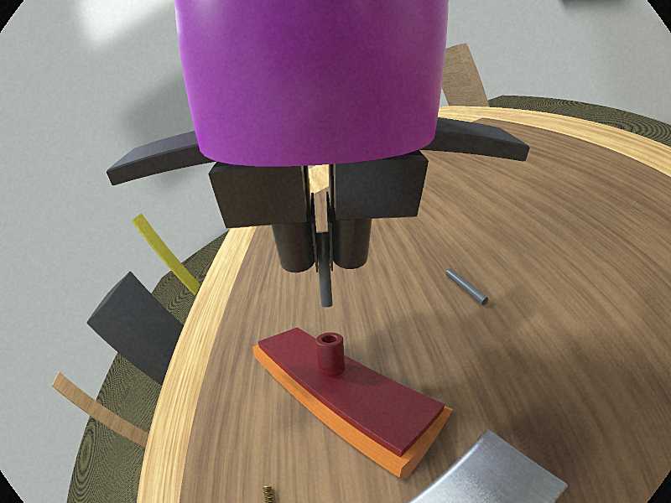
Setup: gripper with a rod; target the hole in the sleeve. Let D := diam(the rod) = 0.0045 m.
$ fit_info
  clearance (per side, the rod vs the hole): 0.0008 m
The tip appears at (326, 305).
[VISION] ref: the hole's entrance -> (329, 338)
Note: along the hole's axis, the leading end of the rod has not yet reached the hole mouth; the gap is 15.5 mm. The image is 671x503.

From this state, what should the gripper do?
It's lined up and straight, so guide it straight in.
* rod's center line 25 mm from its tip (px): (322, 242)
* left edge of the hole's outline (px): (322, 339)
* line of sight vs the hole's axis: 59.6 deg
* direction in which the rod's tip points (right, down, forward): [0.05, 0.98, 0.18]
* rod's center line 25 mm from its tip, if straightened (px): (322, 242)
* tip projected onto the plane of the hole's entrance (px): (329, 338)
